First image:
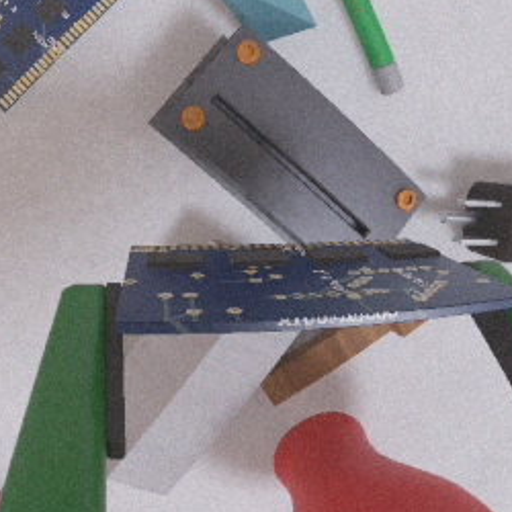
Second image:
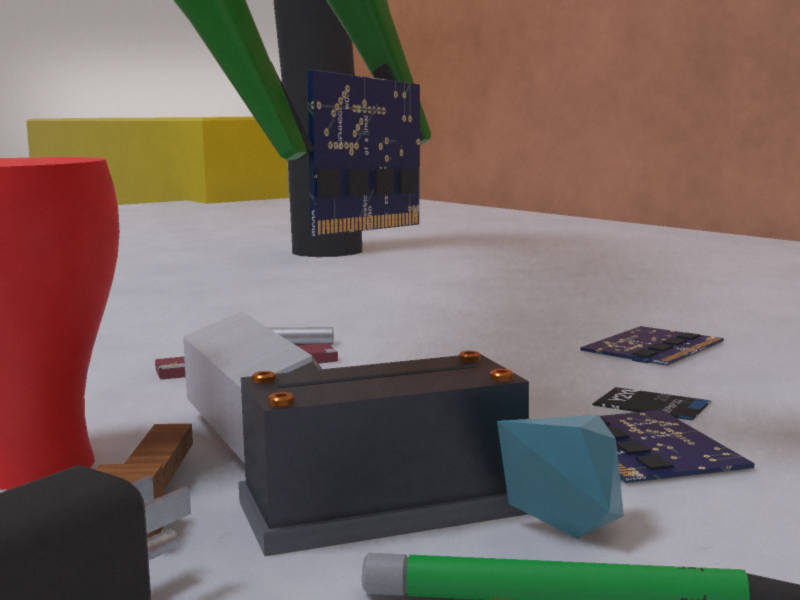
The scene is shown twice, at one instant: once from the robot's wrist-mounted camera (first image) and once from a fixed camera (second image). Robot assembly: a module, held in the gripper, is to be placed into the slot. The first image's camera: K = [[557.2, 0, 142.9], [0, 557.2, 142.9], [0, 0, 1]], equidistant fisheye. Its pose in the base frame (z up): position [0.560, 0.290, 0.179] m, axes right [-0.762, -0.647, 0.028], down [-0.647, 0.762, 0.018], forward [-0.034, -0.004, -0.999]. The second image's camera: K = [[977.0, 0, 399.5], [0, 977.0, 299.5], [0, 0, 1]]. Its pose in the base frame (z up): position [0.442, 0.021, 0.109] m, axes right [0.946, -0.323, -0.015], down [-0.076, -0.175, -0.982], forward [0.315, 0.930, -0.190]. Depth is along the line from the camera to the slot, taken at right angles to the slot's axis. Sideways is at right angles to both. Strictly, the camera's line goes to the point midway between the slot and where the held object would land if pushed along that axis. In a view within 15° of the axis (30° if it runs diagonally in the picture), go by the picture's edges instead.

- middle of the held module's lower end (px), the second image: (369, 229)

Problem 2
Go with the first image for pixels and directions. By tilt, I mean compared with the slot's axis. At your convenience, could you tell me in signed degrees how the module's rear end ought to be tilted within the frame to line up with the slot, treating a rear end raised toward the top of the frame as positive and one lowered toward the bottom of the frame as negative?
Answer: +2°
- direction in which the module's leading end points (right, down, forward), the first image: [0.02, -0.03, 1.00]
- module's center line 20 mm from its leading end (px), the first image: (301, 273)
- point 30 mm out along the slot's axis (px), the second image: (379, 268)
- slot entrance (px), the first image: (295, 168)
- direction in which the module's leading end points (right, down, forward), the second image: [0.00, 0.99, 0.14]
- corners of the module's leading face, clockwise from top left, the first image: (135, 245), (402, 237), (401, 245), (135, 253)
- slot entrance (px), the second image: (381, 375)
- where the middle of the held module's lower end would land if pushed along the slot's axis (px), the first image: (237, 218)
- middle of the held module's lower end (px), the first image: (275, 247)
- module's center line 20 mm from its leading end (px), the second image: (369, 159)
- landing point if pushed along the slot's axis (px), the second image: (372, 358)

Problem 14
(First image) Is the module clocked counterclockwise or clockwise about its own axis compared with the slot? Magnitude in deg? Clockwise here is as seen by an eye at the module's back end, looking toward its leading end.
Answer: 41 deg counterclockwise

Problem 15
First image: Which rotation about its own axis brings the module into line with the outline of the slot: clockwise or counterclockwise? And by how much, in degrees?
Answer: 41 deg clockwise
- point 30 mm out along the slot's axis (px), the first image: (336, 177)

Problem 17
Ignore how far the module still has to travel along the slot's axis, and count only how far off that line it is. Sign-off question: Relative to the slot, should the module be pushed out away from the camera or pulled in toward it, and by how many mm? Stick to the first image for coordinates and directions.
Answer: Out away from the camera, 9.1 mm

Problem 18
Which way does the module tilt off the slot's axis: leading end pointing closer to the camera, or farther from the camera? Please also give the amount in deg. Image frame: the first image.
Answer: 2 deg farther
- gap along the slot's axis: 38.0 mm

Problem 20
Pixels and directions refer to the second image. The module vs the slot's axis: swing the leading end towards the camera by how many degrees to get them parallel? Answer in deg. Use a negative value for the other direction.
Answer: -3

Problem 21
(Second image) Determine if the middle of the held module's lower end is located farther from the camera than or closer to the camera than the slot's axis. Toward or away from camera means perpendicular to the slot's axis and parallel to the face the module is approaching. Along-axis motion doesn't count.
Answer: farther

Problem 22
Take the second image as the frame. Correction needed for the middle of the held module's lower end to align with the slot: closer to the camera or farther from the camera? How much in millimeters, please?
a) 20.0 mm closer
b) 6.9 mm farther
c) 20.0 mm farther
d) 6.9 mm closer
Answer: a
